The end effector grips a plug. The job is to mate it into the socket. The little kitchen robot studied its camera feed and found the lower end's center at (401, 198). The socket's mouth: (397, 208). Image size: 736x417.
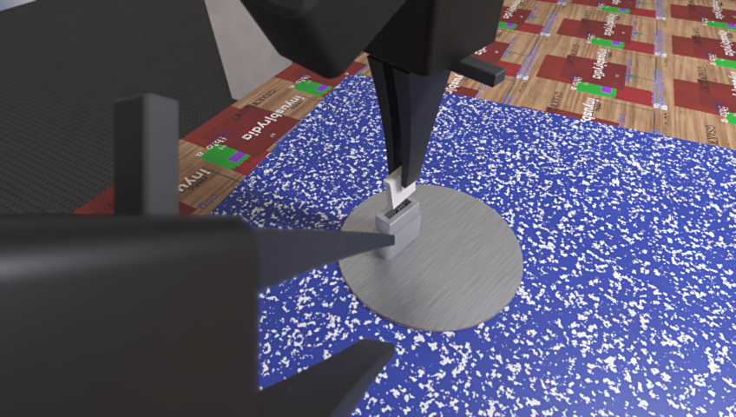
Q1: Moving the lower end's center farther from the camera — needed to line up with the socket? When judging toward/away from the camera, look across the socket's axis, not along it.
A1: No

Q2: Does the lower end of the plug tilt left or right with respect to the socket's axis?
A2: Right

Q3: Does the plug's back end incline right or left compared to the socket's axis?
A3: Left
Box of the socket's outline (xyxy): [383, 198, 411, 219]
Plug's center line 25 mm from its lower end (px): (399, 171)
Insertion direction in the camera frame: [0.01, 0.70, 0.71]
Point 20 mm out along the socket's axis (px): (399, 186)
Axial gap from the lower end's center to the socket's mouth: 5.6 mm
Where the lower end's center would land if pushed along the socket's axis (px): (401, 203)
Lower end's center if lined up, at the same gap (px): (398, 202)
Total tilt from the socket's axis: 8 deg
